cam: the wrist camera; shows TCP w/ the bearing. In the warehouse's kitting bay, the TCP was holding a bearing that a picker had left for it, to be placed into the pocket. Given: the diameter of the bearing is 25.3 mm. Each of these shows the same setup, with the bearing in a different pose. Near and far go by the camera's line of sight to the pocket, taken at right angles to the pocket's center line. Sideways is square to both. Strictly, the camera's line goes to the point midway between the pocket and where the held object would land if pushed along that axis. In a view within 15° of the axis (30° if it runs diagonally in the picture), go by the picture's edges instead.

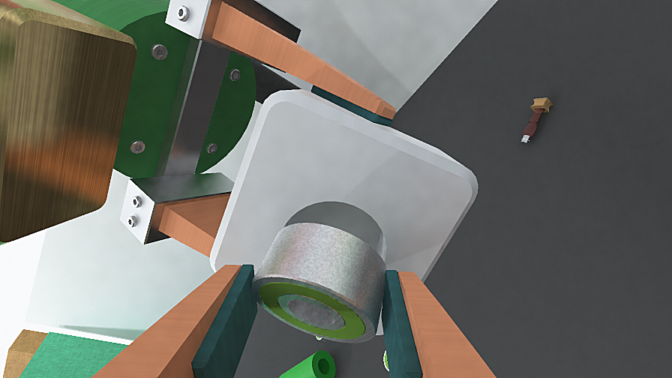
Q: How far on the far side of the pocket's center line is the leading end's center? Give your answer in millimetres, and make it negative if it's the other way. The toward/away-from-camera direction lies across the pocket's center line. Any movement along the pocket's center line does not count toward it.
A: -2.0
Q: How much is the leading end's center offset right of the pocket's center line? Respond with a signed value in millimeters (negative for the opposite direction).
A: -0.4
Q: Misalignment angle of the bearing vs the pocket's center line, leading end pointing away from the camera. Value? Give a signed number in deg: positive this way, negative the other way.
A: -28
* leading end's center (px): [329, 261]
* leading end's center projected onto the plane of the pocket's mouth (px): [330, 244]

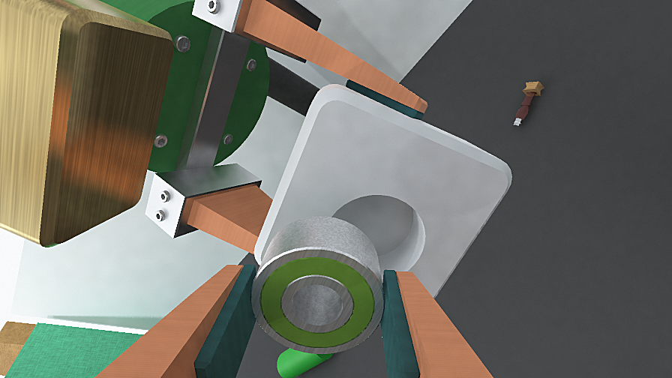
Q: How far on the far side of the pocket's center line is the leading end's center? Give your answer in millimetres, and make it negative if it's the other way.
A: -1.5
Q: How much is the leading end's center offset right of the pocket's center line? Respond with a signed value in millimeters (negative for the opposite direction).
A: -13.1
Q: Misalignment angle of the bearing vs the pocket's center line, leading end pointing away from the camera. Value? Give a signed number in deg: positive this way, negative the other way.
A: 0
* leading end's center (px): [321, 266]
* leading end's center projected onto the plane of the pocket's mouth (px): [322, 241]

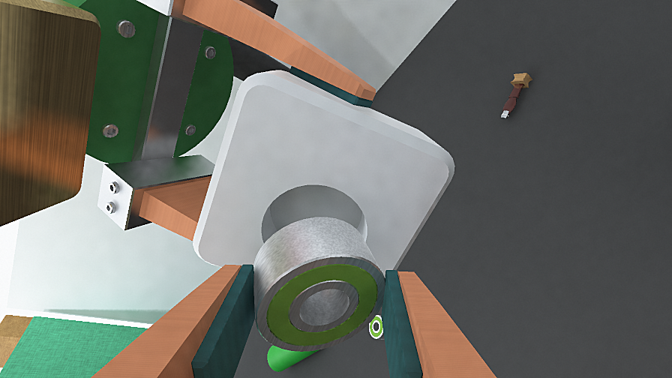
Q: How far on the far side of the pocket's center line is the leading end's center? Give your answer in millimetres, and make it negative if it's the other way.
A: 2.1
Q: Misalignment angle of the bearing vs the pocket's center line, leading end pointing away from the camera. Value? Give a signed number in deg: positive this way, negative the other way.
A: -5
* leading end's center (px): [312, 264]
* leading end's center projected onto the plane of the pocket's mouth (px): [314, 240]

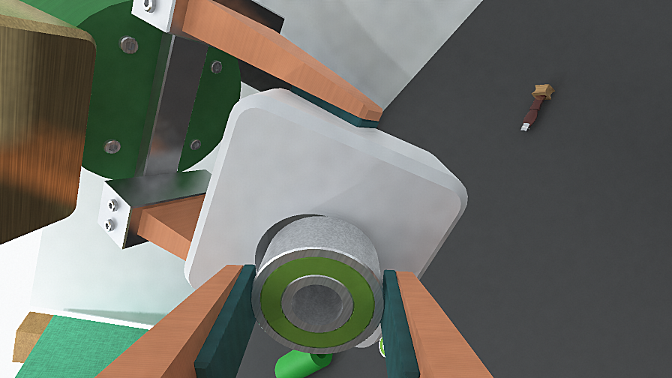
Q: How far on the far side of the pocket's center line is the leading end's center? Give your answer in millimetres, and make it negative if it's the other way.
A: -1.0
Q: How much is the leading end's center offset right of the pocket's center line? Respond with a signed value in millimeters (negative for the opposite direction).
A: 2.3
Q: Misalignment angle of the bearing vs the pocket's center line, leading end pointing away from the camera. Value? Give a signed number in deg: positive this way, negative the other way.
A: 0
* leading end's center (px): [321, 266]
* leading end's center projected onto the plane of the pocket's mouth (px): [322, 263]

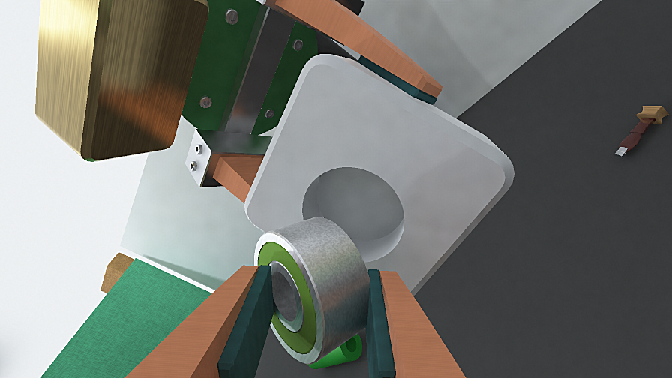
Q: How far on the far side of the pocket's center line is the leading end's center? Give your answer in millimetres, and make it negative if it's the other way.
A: 7.3
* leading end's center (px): [329, 274]
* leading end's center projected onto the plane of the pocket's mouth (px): [344, 241]
